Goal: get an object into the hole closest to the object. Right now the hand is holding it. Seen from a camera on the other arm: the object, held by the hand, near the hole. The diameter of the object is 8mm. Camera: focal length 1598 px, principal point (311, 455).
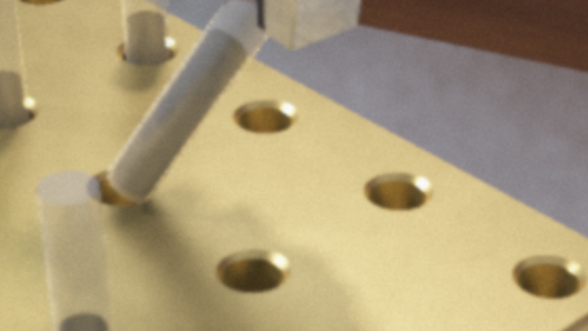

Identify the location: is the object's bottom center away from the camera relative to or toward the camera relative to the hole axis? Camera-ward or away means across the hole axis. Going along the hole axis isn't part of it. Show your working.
Bottom at (127, 186), hole at (121, 186)
Gap along the axis ≈ 2.2 mm
Pushed straight in, it lands at (128, 198)
Its miss has a component of 12.5 px toward the camera
Scale that way ≈ 3.45 px/mm
Offset = 12.5 / 3.45 = 3.6 mm
So: toward
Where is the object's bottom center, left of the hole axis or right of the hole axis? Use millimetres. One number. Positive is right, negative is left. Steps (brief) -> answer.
Bottom at (127, 186), hole at (121, 186)
Gap along the axis ≈ 2.2 mm
Pushed straight in, it lands at (128, 198)
Its miss has a component of 6.3 px right
Scale that way ≈ 6.24 px/mm
Offset = 6.3 / 6.24 = 1.0 mm
So: 1.0
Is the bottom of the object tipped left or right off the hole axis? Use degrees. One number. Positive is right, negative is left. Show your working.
Bottom at (127, 186)
30 mm back along its center line: (229, 43)
If it were straight, that would be at (113, 13)
The difference has a component of 113.6 px right
At about 6.77 px/mm, that's 113.6 / 6.77 = 16.8 mm
Its upper end leans asin(16.8 / 30) = 34° that way, so its bottom points left
So: -34
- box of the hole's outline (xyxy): [92, 170, 150, 202]
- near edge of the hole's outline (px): (122, 202)
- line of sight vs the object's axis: 61°
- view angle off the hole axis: 57°
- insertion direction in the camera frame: [-0.01, 0.74, 0.68]
